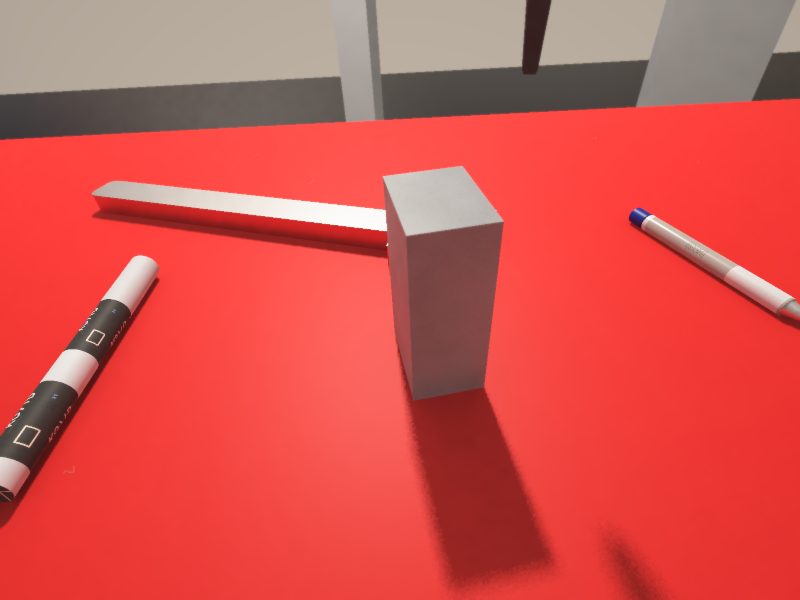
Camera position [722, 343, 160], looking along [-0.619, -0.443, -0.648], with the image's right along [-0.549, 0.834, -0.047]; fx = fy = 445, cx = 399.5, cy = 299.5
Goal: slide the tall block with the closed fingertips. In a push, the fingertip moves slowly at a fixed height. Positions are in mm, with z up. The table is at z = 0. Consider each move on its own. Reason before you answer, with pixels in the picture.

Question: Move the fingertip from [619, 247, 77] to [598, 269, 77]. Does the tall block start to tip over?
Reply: Center of mass: [436, 288]
Path: [344, 228] to [426, 216]
The push is 77 mm up, and the edge of the base is 16 mm past the center of mass.
Tipping takes table friction over about 0.2, and most tables have more.
Answer: Yes.

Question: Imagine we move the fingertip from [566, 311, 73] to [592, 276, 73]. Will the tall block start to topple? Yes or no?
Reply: Center of mass: [436, 288]
Path: [566, 215] to [451, 223]
The push is 73 mm up, and the edge of the base is 17 mm past the center of mass.
Tipping takes table friction over about 0.2, and most tables have more.
Answer: Yes
